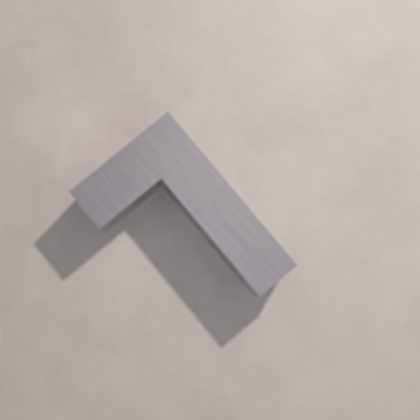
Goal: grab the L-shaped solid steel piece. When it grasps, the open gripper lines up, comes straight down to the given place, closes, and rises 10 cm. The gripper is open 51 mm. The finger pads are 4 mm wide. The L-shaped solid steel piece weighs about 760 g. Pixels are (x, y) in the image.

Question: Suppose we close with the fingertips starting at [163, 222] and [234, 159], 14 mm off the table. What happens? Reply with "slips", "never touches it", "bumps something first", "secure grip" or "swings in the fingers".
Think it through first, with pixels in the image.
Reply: Way in: clear.
The fingers overlap it by 12 mm from their tips.
Width at the pads: 24 mm
Once gripped, the pads press on it head-on.
Weight: about 760 g
Center of mass: [184, 201], 9 mm horizontally from the middle of where it's gripped
The pads can hold that.
Answer: secure grip
